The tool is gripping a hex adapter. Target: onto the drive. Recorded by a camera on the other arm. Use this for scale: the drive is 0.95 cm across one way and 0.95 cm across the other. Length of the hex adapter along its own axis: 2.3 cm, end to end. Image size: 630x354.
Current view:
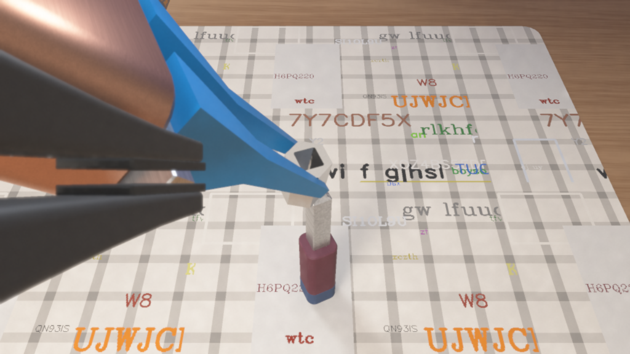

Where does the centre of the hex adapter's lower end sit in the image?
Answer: (300, 190)
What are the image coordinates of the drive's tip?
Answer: (318, 192)
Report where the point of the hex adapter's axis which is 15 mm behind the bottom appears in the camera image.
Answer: (305, 170)
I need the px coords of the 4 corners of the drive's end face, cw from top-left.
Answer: (306, 189), (322, 183), (330, 195), (314, 201)
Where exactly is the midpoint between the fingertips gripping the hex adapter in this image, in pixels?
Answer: (312, 171)
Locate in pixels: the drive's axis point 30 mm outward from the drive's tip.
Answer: (318, 146)
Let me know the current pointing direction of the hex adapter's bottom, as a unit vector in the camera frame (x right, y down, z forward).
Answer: [-0.16, 0.57, 0.80]
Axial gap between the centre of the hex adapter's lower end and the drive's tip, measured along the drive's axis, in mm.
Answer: 2 mm
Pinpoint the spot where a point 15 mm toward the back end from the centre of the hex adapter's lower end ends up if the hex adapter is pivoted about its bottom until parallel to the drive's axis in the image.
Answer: (299, 168)
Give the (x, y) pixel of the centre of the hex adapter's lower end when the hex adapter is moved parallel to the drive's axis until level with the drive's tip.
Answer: (300, 192)
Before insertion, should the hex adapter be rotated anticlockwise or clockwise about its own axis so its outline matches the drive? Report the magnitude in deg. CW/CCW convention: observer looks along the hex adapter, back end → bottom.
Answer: 0°
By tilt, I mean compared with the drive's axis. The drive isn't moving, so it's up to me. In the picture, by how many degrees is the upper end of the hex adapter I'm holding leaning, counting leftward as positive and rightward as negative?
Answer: -9°
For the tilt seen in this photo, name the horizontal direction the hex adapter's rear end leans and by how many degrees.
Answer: Right, 9°
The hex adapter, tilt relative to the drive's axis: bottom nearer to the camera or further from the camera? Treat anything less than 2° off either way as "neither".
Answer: Further
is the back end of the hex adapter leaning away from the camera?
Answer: no
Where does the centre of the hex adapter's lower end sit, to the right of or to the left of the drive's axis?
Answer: Left
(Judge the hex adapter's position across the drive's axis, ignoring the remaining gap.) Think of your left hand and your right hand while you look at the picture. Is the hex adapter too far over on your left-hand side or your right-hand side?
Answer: It's too far over on the left-hand side.
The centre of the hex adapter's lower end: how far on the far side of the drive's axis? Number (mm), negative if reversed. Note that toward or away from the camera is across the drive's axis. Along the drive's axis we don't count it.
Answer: 0
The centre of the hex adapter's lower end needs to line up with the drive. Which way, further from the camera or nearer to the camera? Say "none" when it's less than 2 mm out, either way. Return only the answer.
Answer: none
